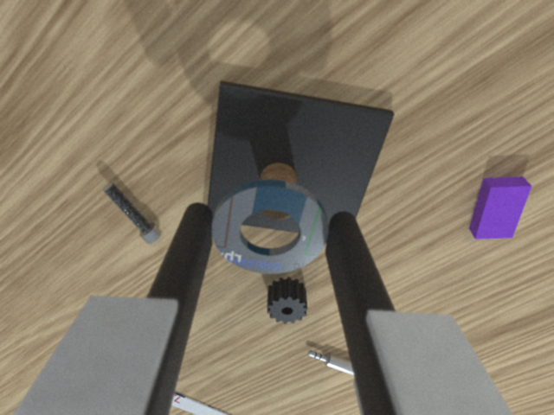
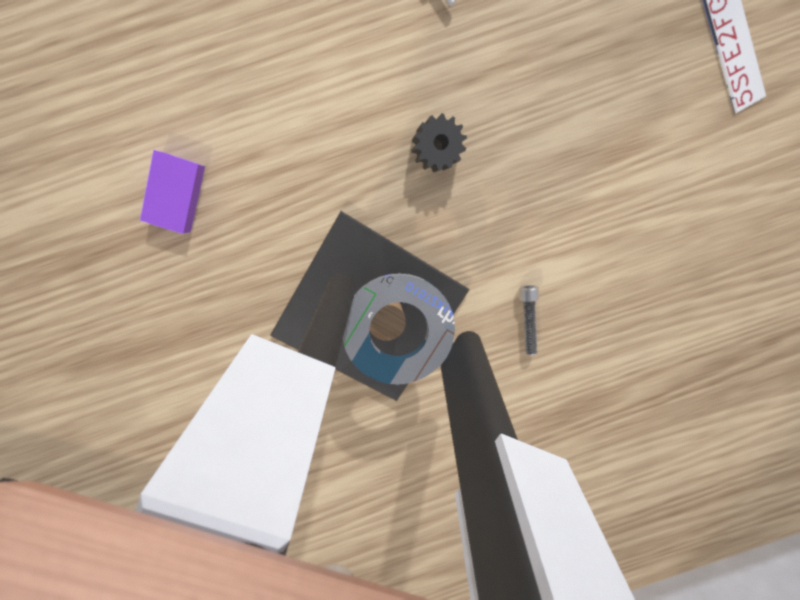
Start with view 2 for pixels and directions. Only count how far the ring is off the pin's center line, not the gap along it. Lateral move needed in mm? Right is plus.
-4 mm

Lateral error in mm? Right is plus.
4 mm

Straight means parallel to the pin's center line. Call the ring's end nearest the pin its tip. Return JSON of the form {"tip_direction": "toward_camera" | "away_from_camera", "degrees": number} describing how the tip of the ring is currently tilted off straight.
{"tip_direction": "away_from_camera", "degrees": 2}

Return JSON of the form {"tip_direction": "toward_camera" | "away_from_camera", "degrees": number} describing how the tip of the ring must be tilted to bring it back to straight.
{"tip_direction": "toward_camera", "degrees": 2}

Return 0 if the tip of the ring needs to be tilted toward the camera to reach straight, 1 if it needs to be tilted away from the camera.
0
